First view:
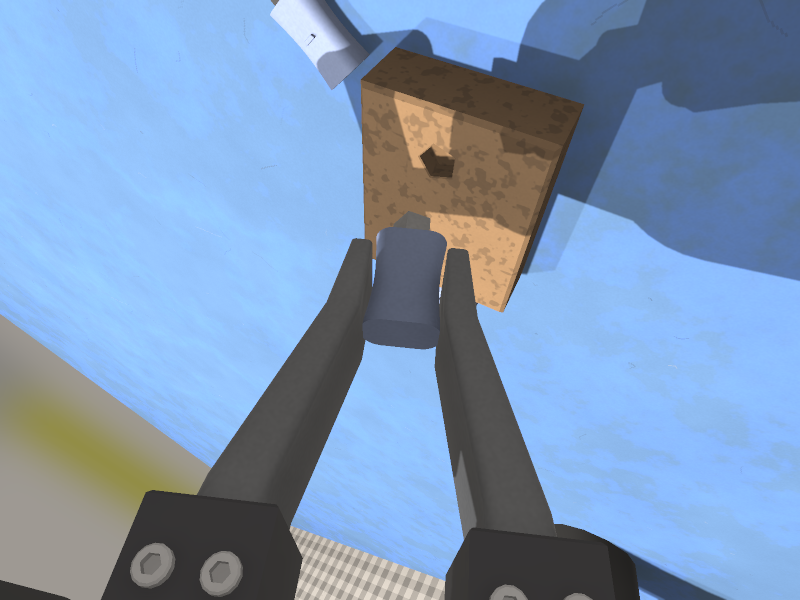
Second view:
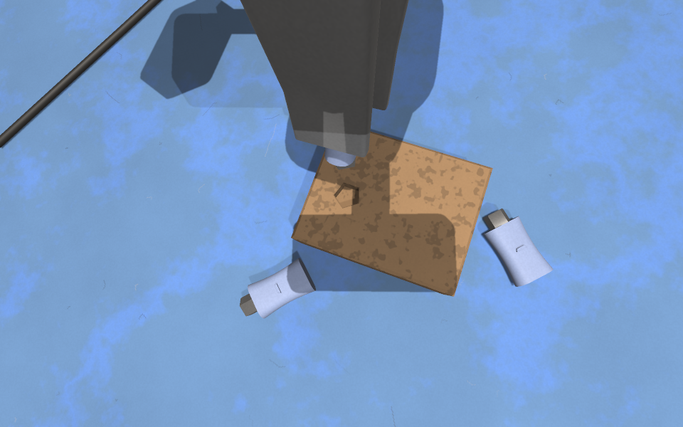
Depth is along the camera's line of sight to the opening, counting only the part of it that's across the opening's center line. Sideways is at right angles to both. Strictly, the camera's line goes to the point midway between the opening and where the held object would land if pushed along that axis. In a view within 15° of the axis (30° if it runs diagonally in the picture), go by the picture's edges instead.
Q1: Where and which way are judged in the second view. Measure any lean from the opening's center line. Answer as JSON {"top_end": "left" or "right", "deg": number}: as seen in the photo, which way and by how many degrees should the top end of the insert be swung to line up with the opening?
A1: {"top_end": "left", "deg": 10.8}

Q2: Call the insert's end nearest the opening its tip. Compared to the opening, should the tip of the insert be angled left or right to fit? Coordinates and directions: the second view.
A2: Right.

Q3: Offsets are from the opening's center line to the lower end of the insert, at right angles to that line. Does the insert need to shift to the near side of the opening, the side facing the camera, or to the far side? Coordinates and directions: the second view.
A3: near

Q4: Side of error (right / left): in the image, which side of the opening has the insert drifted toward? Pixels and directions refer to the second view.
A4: Right

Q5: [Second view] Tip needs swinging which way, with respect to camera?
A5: Away from the camera.

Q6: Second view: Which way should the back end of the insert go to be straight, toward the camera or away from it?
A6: Toward the camera, by 18.6°.
